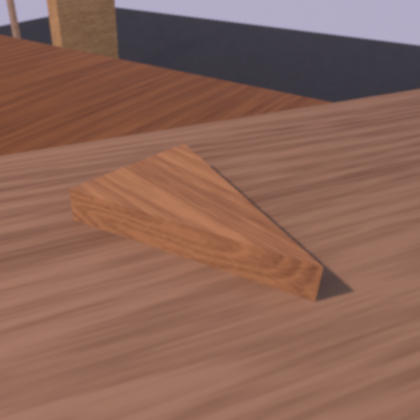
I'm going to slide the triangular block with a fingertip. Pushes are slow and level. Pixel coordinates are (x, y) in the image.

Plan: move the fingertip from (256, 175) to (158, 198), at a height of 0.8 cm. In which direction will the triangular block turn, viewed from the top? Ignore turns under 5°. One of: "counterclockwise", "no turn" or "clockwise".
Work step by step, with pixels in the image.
In the image, it goes mostly left.
The center of mass is at (181, 206).
The push's line passes above the center of mass.
Pushing left, above the center of mass, turns it counterclockwise.
Answer: counterclockwise
